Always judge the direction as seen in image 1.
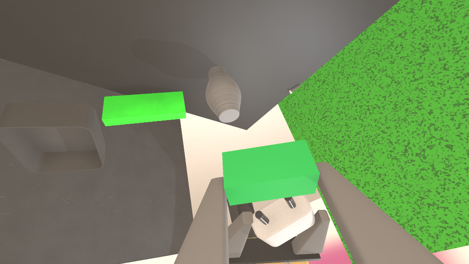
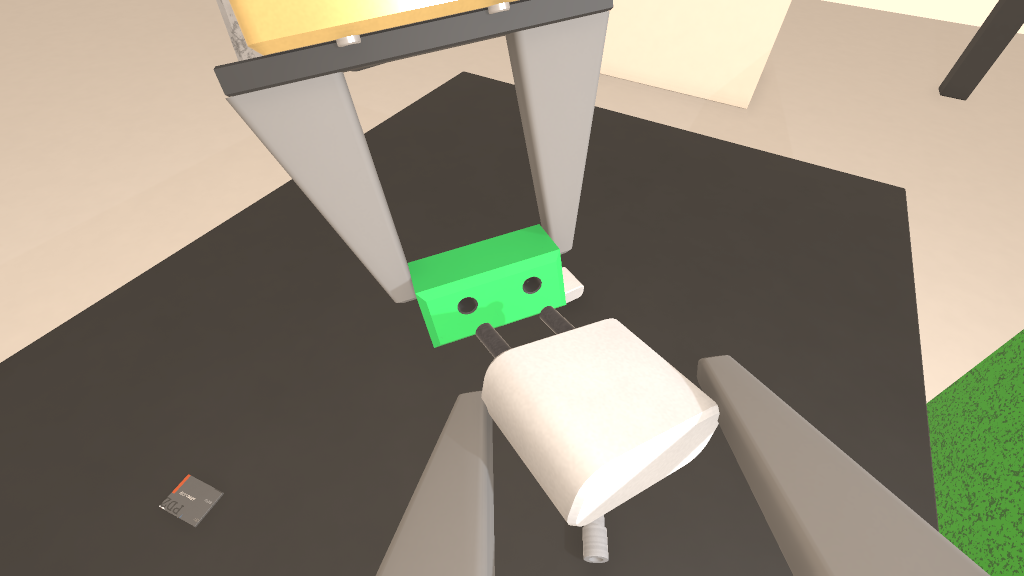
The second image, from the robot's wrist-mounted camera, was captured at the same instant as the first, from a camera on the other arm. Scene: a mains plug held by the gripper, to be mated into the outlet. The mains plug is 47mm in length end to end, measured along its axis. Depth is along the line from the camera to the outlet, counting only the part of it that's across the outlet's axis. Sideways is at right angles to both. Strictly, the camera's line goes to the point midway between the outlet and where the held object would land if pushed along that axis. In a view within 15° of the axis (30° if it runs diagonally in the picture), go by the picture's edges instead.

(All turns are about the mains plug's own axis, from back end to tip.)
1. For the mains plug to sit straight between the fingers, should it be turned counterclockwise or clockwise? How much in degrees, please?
clockwise, 20.3°

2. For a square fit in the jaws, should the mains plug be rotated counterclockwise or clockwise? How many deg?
clockwise, 20.3°
